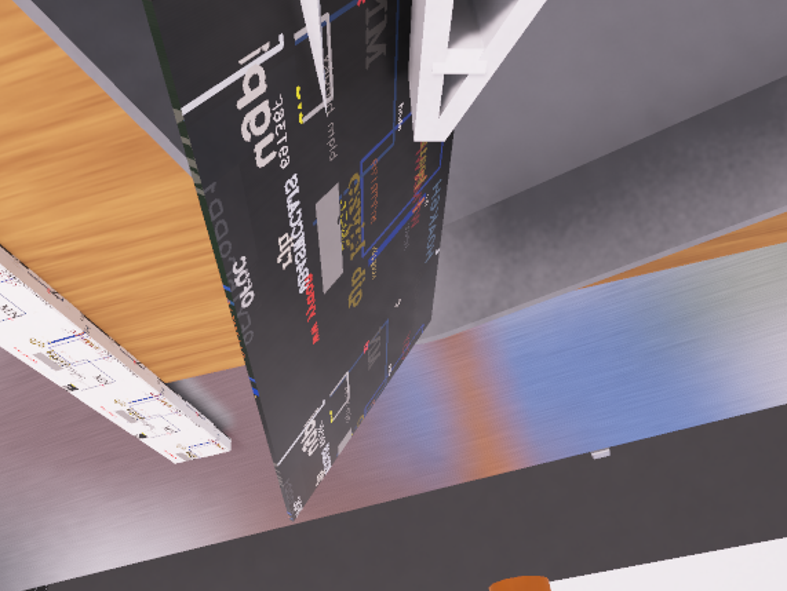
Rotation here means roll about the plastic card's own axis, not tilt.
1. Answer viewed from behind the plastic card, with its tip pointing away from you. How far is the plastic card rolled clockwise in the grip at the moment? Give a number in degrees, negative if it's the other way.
30
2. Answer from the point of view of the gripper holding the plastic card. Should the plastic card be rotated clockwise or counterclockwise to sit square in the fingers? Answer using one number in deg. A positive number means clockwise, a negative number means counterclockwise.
-30
